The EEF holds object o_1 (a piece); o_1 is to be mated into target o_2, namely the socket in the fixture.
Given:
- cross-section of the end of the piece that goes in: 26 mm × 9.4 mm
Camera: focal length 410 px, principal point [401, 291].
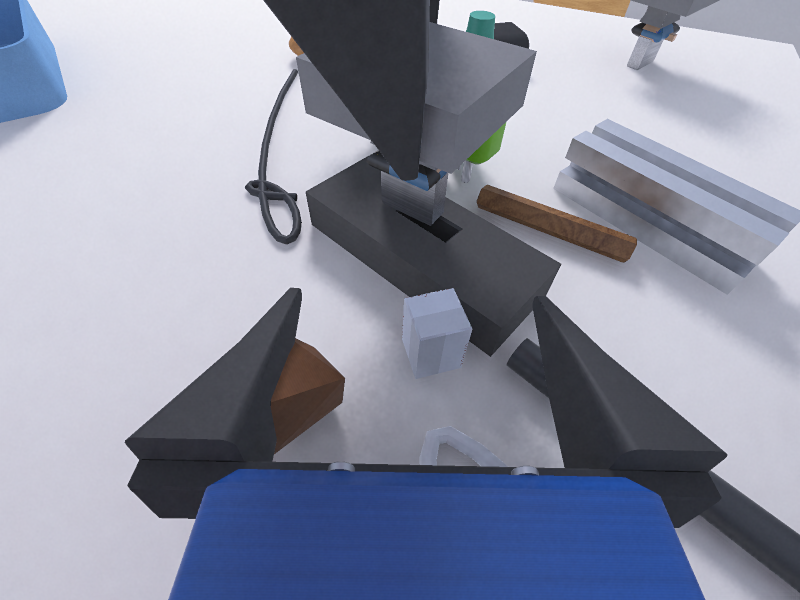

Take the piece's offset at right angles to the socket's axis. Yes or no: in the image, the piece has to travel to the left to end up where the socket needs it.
No

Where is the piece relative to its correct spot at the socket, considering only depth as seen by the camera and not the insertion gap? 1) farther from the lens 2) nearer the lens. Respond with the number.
1

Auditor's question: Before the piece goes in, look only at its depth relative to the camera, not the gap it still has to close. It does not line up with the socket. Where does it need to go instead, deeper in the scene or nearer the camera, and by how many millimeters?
Nearer the camera, 5.9 mm

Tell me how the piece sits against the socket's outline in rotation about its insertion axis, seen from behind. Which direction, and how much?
Counterclockwise, 7 degrees

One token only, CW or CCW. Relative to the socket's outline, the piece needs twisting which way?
CW

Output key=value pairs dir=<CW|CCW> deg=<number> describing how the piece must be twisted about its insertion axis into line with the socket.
dir=CW deg=7

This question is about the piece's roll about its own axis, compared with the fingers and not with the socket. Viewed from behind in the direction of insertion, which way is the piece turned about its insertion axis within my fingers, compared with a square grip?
Clockwise
